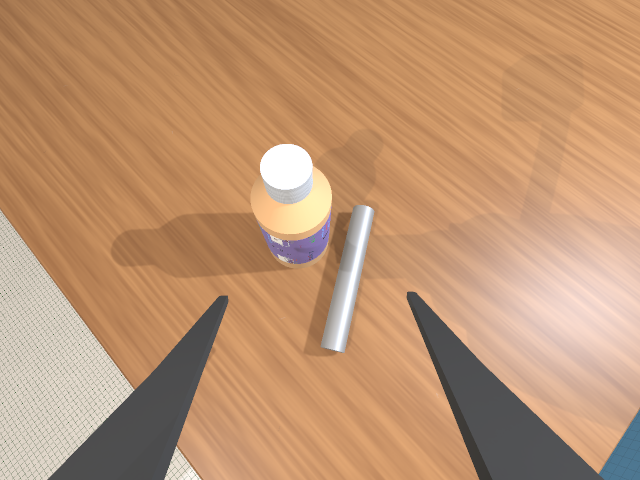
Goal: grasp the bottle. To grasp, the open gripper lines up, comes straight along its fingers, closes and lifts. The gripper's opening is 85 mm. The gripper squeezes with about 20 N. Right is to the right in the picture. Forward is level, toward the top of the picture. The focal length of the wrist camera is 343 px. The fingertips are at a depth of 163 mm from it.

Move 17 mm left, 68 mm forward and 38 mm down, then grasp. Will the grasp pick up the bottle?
Yes

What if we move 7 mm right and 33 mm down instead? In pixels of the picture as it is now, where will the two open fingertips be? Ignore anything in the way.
(255, 308) and (405, 305)

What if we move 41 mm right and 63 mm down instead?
(315, 314) and (446, 312)

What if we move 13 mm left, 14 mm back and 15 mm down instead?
(206, 330) and (375, 327)

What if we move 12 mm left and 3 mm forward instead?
(203, 292) and (381, 288)

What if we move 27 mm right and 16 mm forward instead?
(285, 264) and (458, 261)

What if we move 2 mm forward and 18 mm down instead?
(236, 300) and (398, 297)

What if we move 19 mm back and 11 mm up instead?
(217, 338) and (417, 334)
